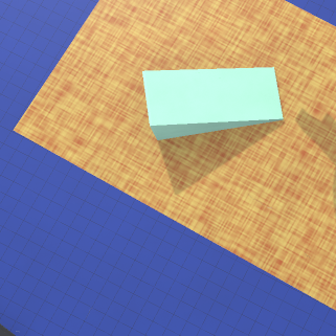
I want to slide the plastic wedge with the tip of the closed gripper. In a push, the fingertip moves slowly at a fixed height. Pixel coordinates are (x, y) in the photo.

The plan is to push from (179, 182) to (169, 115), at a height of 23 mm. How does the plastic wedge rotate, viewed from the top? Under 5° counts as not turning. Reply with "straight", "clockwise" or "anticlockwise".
clockwise
